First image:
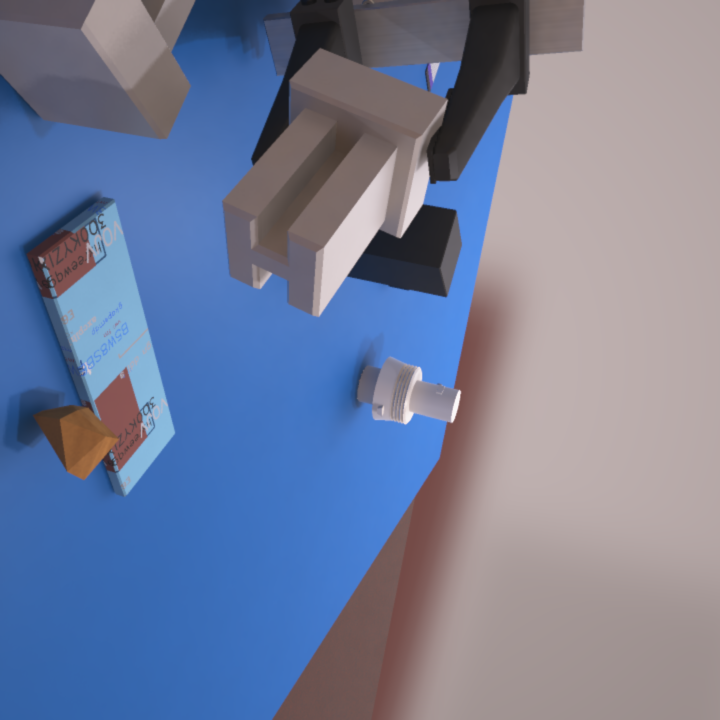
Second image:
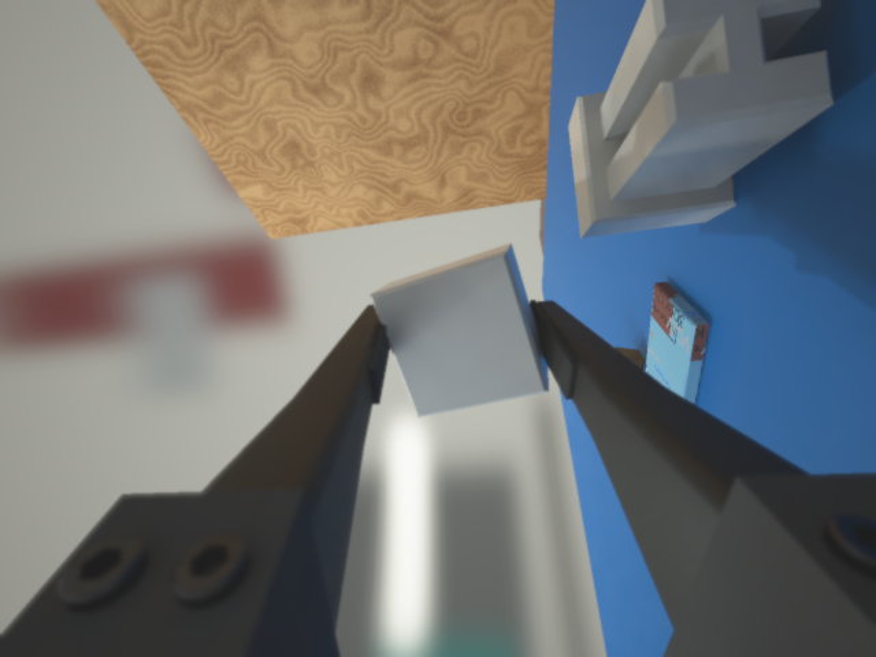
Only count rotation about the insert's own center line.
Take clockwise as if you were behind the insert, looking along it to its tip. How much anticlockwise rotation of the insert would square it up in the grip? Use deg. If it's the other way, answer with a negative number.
-19

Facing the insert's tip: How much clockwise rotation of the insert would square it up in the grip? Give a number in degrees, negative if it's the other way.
-19

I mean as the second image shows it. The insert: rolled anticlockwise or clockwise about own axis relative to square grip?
Anticlockwise
